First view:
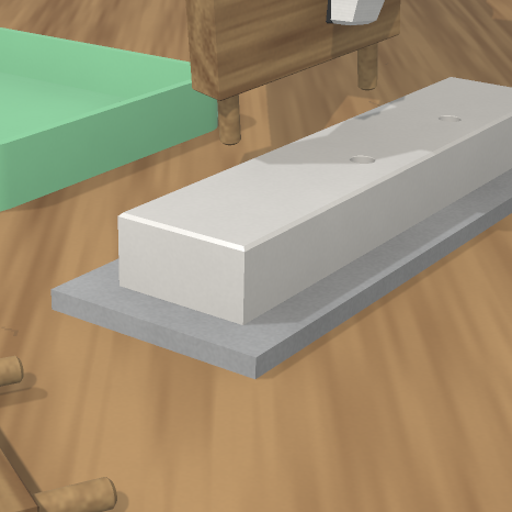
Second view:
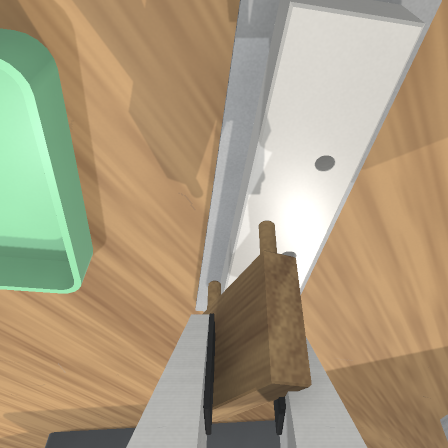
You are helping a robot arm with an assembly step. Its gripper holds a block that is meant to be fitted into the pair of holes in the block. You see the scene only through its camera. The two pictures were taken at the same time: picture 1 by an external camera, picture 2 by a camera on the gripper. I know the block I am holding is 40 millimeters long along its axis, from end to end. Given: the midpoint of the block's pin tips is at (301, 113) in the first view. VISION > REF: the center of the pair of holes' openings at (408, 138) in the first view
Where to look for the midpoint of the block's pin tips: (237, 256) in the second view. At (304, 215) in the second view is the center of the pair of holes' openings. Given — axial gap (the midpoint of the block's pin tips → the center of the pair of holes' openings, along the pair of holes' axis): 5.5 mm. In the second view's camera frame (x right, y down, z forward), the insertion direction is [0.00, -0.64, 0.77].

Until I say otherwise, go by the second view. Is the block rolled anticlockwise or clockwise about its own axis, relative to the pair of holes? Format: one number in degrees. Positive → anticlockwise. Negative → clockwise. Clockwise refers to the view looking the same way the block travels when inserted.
-15

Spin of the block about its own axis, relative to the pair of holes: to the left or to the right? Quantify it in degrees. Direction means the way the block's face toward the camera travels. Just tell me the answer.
Right, 15°

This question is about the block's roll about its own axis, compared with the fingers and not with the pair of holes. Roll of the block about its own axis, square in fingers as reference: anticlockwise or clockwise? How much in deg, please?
Clockwise, 23°

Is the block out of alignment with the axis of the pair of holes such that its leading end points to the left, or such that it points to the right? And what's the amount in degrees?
Right, 1°

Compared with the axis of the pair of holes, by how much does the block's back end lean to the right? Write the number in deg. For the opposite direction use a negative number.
-1

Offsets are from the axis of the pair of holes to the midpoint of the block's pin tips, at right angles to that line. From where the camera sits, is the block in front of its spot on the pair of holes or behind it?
behind

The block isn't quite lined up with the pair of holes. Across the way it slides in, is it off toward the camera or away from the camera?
away

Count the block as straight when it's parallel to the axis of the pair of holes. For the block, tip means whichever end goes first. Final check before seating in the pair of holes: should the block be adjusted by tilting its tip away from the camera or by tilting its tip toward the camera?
It should be adjusted by tilting its tip 9° away from the camera.

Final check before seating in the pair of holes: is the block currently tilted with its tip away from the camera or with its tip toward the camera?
It is tilted with its tip 9° toward the camera.

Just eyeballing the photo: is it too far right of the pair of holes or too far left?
It's too far left.
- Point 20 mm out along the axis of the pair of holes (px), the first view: (415, 46)
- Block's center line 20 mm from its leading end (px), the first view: (299, 24)
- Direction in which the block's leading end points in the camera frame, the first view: [0.05, 0.85, 0.52]
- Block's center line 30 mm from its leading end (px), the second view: (238, 361)
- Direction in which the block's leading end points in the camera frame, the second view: [0.00, -0.75, 0.66]
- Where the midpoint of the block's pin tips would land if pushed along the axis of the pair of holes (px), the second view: (237, 242)
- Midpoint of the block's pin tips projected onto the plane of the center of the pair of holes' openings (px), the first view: (300, 138)

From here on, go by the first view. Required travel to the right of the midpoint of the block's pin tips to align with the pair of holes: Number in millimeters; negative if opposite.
23.4

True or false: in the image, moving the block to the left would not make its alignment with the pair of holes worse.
False
